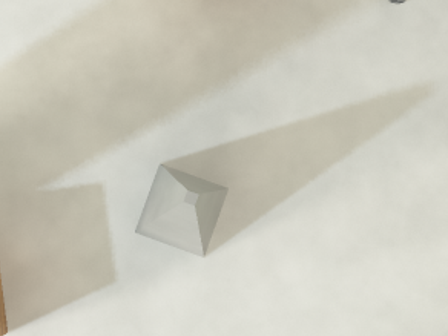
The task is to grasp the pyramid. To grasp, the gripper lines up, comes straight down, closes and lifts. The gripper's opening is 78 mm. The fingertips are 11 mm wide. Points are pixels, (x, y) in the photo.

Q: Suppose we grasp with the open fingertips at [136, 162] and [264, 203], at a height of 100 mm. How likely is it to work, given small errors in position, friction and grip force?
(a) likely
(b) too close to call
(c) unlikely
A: b
